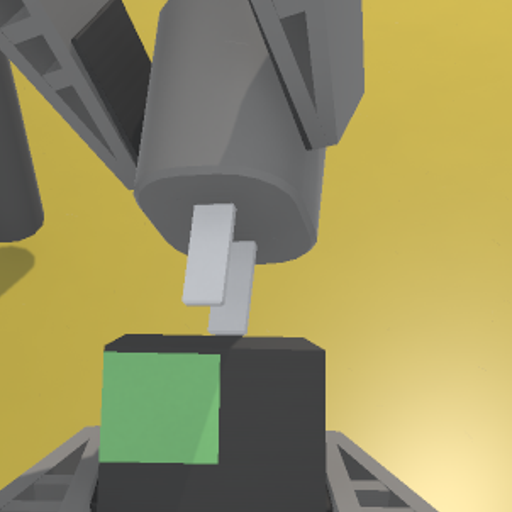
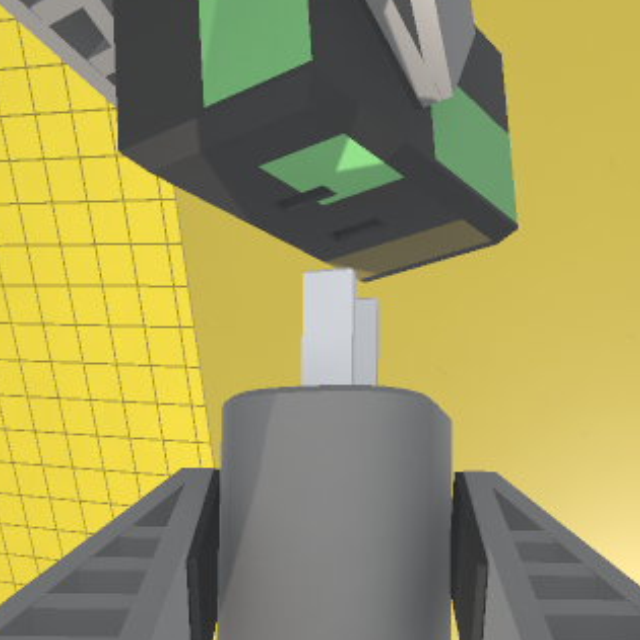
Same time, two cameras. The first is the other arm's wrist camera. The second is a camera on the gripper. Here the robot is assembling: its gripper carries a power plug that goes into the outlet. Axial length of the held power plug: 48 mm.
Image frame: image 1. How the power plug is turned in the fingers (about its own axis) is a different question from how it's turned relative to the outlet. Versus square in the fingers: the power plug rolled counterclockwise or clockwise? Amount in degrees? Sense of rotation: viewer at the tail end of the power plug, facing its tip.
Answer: Counterclockwise, 15°
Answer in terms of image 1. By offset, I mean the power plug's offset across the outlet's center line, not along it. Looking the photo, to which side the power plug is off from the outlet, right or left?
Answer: Left
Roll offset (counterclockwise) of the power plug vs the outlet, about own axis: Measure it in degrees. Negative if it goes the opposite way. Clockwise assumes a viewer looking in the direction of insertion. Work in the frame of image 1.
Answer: -18
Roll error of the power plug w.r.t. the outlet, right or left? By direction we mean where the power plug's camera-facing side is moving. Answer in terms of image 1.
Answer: Left
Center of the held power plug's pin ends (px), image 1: (215, 320)
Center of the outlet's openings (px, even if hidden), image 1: (224, 385)
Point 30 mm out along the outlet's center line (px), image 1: (227, 205)
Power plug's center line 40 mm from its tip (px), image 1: (243, 91)
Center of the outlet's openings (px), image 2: (331, 215)
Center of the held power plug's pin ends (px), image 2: (342, 285)
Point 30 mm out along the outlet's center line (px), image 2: (346, 437)
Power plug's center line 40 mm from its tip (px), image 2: (339, 595)
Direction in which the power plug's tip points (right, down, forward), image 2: [0.01, -1.00, 0.08]
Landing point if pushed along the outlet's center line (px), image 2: (337, 210)
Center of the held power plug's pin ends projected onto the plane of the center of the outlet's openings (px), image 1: (214, 384)
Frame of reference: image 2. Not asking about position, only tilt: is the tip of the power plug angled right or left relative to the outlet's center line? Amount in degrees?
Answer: Right, 5°
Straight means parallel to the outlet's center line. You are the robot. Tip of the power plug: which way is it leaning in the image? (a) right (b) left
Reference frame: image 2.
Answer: a
